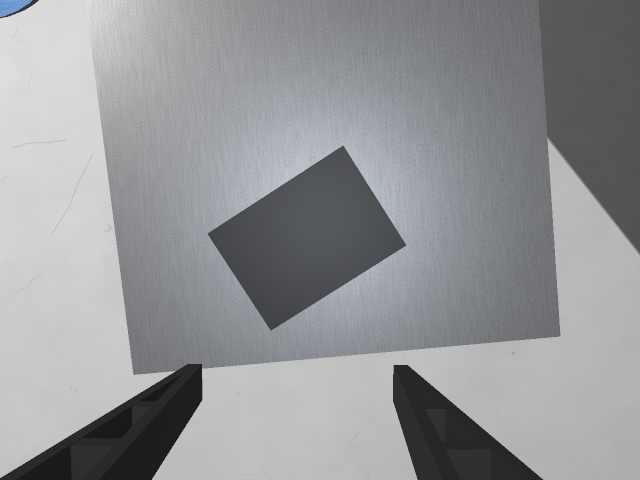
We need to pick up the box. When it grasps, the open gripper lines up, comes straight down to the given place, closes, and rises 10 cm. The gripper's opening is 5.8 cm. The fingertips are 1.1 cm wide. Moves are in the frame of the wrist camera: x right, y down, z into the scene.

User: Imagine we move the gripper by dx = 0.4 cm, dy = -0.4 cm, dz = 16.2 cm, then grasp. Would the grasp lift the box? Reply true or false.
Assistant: false
